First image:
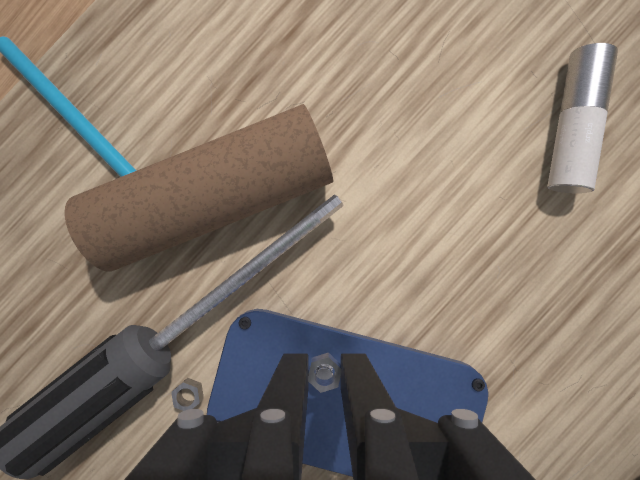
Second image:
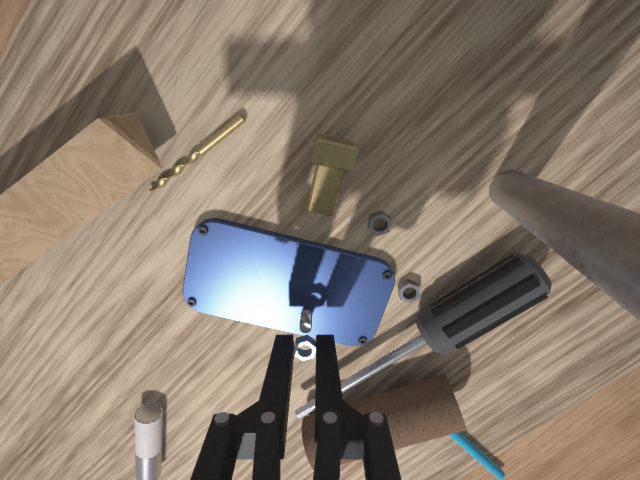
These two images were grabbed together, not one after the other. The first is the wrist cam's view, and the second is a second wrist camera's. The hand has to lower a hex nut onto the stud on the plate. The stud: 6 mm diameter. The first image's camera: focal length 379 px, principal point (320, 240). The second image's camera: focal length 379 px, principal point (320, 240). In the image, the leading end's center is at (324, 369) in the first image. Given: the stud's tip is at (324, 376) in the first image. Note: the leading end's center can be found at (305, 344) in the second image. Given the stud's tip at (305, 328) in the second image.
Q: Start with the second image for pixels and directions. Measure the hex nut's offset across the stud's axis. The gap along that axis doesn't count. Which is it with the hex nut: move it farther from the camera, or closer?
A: Move it closer to the camera, 4 mm.
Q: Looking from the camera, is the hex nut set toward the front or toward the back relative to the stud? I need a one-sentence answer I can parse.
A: It is set toward the back.
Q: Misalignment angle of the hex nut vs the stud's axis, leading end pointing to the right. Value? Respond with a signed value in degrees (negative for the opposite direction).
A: -0.3
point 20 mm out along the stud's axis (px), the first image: (325, 402)
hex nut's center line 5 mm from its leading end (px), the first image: (324, 374)
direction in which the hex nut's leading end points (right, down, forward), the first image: [0.00, 0.00, 1.00]
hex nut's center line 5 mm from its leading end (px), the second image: (304, 351)
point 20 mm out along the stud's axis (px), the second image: (303, 356)
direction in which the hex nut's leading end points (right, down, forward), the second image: [0.00, -0.38, 0.93]
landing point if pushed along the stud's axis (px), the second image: (305, 336)
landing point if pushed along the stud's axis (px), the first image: (324, 363)
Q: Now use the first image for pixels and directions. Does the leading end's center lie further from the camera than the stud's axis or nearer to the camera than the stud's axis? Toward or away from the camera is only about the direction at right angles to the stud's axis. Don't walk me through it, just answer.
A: nearer
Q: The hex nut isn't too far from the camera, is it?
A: No, it isn't.
